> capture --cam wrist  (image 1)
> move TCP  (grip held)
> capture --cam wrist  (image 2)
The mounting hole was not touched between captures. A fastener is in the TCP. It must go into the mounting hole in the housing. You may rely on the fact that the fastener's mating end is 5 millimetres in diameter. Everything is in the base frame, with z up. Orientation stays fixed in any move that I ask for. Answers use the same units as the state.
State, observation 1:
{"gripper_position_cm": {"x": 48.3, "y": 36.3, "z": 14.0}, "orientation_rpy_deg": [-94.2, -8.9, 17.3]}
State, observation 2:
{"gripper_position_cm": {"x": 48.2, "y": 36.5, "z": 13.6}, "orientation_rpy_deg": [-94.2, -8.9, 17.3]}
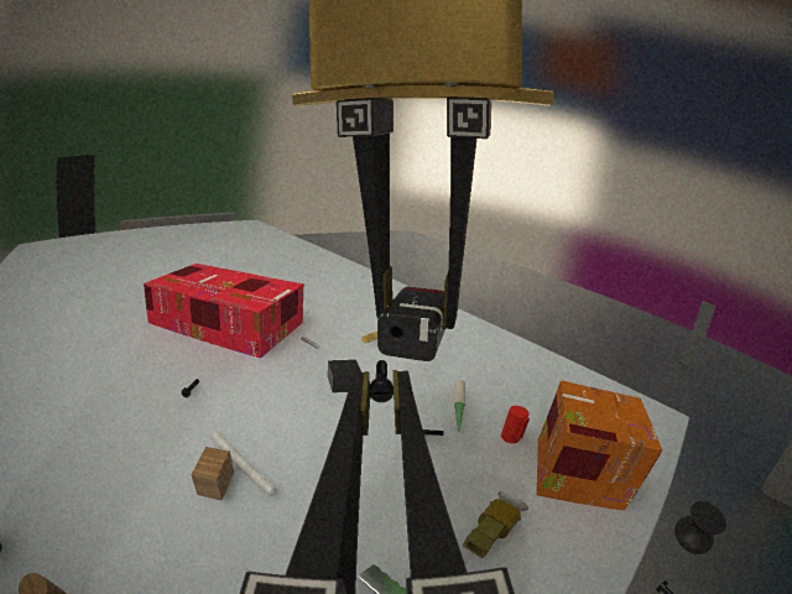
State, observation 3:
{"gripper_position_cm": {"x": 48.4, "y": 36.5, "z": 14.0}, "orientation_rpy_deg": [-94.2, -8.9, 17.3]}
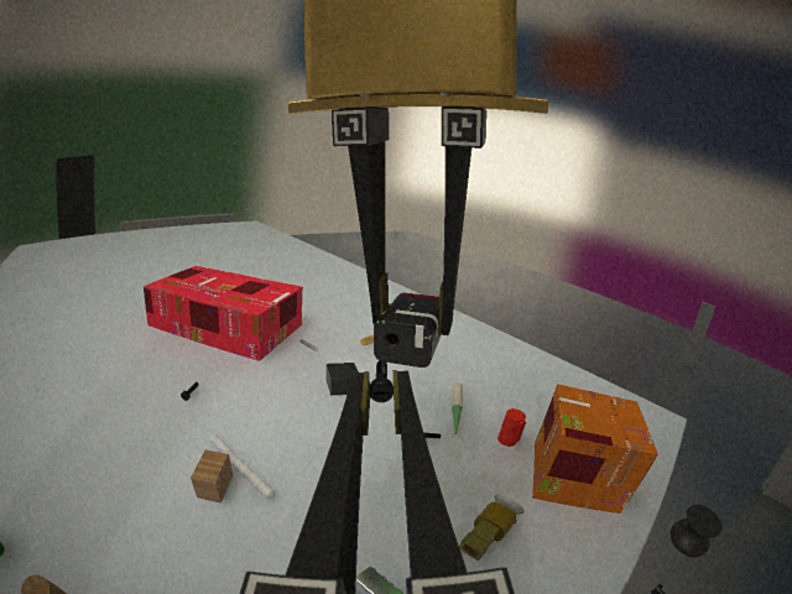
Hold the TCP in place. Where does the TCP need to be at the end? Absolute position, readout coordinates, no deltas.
{"x": 48.4, "y": 36.5, "z": 14.0}

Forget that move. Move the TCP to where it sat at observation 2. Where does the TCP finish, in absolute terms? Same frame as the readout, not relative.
{"x": 48.2, "y": 36.5, "z": 13.6}
